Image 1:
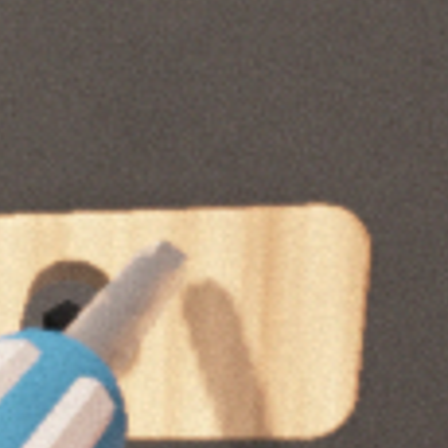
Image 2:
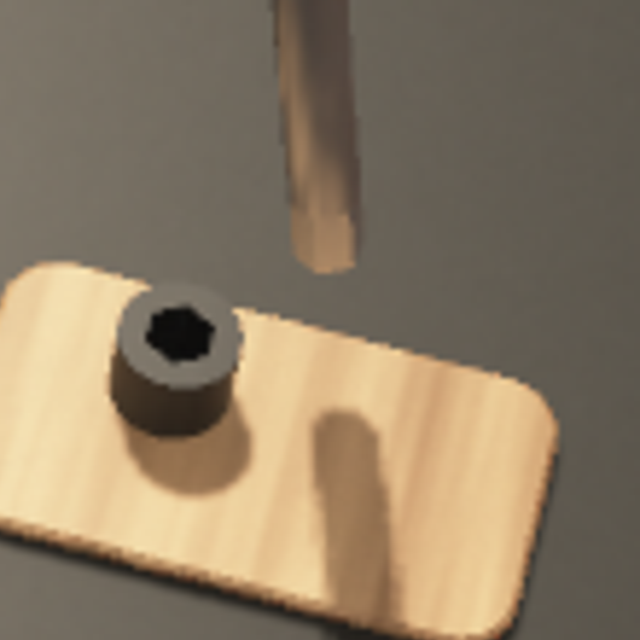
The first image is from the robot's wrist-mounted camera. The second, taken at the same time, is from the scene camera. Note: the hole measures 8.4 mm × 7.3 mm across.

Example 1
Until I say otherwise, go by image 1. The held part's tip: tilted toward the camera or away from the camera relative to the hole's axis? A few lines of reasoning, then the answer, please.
Tip at [162, 266]
50 mm back along its center line: [71, 378]
If it were straight, that would be at [161, 402]
The difference has a component of 14.5 px toward the camera
At about 8.32 px/mm, that's 14.5 / 8.32 = 1.7 mm
Its tail end leans asin(1.7 / 50) = 2° that way, so its tip points away from the camera
Answer: away
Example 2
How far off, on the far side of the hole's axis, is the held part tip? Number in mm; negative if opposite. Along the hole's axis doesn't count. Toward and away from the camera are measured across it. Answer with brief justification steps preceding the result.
Image 1: tip at [162, 266], hole at [67, 326]
Image 2: tip at [329, 251], hole at [180, 334]
Let g be the gap along the axis, d the offset away from image 1's camera, and s the offset to the right in image 1
s ≈ 12.7 mm
In image 1 it looks -10.0 mm out along the axis: 0.34 g + 0.94 d - 0.08 s = -10.0
In image 2 it looks 12.3 mm out along the axis: 0.57 g - 0.81 d - 0.13 s = 12.3
Solving: g = 7.2 mm, d = -12.2 mm
Answer: -12.2
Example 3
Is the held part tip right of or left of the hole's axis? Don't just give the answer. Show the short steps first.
Tip at [162, 266], hole at [67, 326]
Gap along the axis ≈ 7.1 mm
Pushed straight in, it lands at [162, 251]
Its miss has a component of 87.7 px right
Scale that way ≈ 6.89 px/mm
Offset = 87.7 / 6.89 = 12.7 mm
Answer: right
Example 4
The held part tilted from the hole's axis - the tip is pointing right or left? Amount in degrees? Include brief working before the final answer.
Tip at [162, 266]
50 mm back along its center line: [71, 378]
If it were straight, that would be at [161, 402]
The difference has a component of 92.1 px left
At about 8.98 px/mm, that's 92.1 / 8.98 = 10.3 mm
Its tail end leans asin(10.3 / 50) = 12° that way, so its tip points right
Answer: right, 12°
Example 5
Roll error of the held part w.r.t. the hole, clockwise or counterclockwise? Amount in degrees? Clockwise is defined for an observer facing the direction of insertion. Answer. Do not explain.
clockwise, 5°
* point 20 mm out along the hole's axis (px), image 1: [59, 375]
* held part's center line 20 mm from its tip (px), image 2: [319, 130]
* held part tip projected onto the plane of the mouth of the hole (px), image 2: [320, 287]
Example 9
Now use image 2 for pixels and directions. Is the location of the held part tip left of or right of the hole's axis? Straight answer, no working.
right
